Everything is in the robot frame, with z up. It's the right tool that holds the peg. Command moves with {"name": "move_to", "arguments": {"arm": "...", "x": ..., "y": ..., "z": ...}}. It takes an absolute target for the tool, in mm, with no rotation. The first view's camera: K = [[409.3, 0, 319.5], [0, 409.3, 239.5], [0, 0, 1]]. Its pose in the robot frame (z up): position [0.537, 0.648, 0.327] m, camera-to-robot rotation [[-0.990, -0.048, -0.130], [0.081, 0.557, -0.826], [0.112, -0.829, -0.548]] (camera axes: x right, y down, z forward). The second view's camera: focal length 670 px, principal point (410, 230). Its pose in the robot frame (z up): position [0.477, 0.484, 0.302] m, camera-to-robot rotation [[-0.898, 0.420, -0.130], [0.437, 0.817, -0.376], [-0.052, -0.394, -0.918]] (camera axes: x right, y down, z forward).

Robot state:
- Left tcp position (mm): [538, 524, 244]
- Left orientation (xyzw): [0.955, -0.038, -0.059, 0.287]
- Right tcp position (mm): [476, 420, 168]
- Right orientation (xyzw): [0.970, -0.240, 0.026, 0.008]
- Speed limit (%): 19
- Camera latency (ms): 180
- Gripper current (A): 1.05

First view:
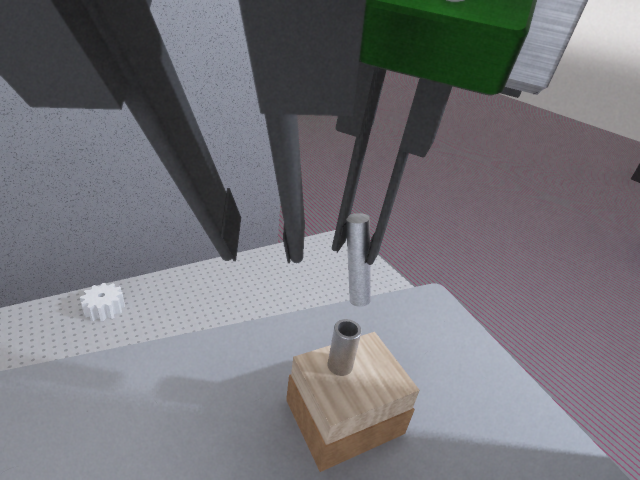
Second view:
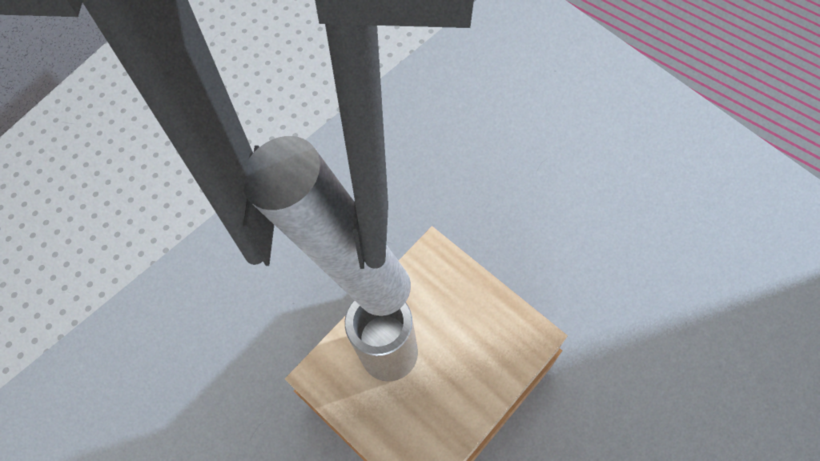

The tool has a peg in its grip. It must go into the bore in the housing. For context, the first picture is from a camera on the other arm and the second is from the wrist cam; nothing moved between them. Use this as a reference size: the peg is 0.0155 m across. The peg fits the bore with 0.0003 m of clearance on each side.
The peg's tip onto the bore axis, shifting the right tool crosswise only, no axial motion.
{"name": "move_to", "arguments": {"arm": "right", "x": 480, "y": 419, "z": 168}}
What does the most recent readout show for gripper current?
1.05 A
